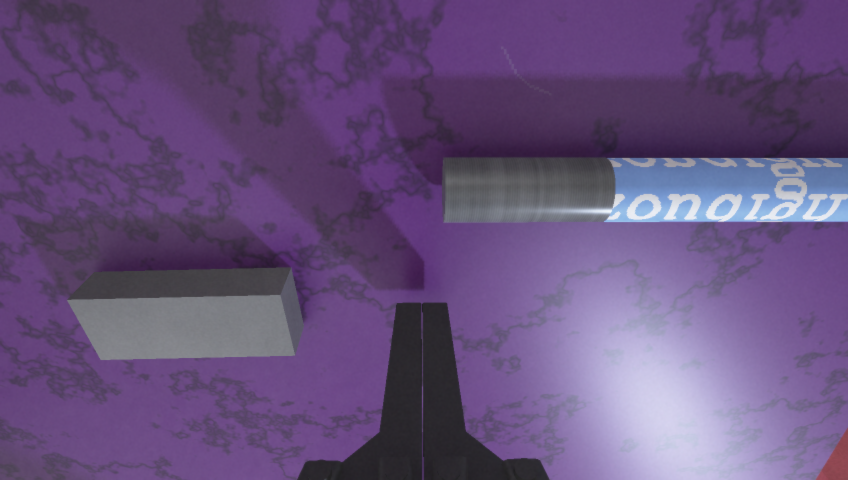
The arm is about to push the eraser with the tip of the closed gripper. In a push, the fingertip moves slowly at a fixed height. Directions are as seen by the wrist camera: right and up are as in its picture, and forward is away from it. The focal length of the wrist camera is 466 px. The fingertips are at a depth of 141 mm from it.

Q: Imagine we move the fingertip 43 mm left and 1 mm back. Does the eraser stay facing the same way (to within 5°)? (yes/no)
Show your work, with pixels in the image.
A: The push goes from (421, 316) to (280, 316).
In the image, it goes mostly left.
The center of mass is at (195, 314).
The push's line passes through the center of mass.
Pushing left, through the center of mass, slides it with almost no turn.
Answer: yes

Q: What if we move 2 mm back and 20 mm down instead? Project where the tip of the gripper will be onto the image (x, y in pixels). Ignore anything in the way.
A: (421, 385)

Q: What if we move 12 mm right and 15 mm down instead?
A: (460, 367)

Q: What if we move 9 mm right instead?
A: (452, 316)

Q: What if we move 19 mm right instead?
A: (483, 316)

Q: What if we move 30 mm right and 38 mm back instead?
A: (557, 345)

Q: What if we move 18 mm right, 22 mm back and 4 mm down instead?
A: (491, 345)
